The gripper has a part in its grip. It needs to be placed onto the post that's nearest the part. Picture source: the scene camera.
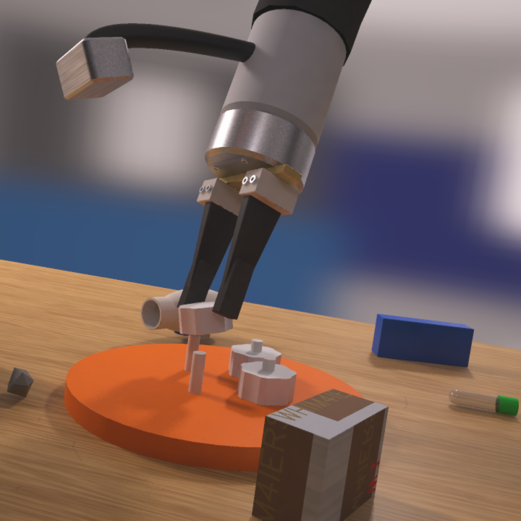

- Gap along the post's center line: 5.9 mm
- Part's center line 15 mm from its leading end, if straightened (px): x=209, y=307
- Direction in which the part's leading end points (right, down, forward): [0.07, 1.00, 0.04]
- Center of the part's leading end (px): x=206, y=330
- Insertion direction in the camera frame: [-0.13, 0.99, 0.10]
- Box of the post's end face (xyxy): [188, 333, 200, 336]
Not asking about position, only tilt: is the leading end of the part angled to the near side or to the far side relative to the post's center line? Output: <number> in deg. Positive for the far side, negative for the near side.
-4
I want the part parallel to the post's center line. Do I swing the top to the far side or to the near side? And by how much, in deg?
Near side, 4°
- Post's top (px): x=194, y=335
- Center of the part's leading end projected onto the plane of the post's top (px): x=205, y=339
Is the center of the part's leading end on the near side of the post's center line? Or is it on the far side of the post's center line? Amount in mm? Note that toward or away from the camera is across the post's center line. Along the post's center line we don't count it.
Hard to tell from this view: somewhere between 19.0 mm to the near side and 7.0 mm to the near side. I'd look again from closer, or from another side.
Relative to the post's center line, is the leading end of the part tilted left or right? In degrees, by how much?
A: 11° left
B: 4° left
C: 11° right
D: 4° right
C
